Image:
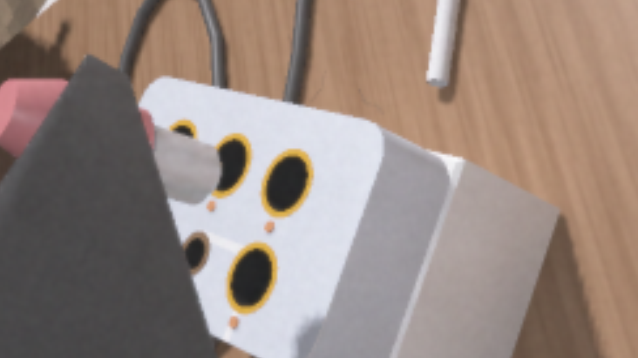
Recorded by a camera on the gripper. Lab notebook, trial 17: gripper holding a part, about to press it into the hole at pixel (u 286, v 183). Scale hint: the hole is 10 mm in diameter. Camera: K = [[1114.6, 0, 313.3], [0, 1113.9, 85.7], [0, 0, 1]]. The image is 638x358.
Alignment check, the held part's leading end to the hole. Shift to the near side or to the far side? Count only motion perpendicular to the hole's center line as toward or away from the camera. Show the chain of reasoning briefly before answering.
Tip at (207,177), hole at (286,183)
Gap along the axis ≈ 21.1 mm
Pushed straight in, it lands at (303,215)
Its miss has a component of 28.3 px to the near side
Scale that way ≈ 4.0 px/mm
Offset = 28.3 / 4.0 = 7.1 mm
Answer: far side
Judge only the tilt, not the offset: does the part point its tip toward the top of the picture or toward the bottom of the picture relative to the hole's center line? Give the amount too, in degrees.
3° up
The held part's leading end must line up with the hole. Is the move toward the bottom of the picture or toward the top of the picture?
up
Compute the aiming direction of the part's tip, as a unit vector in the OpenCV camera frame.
[0.76, 0.31, 0.57]
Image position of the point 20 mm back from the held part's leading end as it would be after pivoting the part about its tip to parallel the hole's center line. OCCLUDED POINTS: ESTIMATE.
(101,134)
